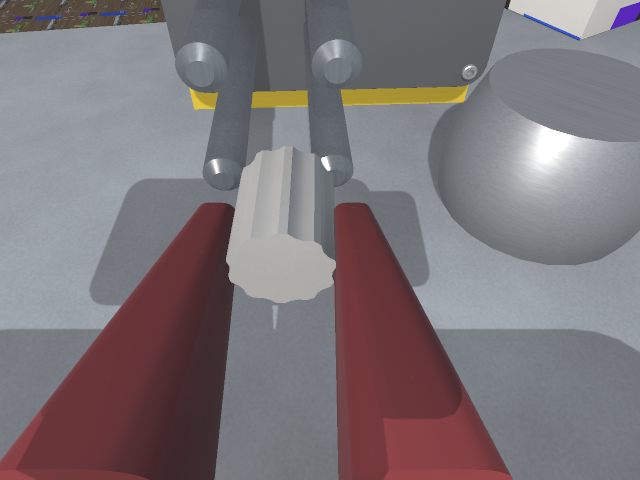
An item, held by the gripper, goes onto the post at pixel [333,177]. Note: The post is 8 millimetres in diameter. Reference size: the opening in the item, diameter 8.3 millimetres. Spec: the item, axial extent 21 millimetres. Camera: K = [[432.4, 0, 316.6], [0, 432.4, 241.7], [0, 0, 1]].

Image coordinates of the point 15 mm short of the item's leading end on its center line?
(283, 242)

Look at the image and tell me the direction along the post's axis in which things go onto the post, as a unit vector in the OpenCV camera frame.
[-0.05, -0.75, 0.66]

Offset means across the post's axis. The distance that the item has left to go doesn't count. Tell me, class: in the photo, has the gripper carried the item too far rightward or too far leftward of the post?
It has carried it too far leftward.

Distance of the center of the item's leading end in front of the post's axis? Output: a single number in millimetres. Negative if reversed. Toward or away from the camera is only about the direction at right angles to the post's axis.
0

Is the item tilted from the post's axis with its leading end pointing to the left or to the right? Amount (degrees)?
3° right

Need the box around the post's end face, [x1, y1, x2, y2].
[322, 169, 344, 186]

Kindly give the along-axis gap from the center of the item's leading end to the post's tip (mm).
1

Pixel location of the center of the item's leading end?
(287, 184)

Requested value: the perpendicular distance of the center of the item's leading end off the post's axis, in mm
9
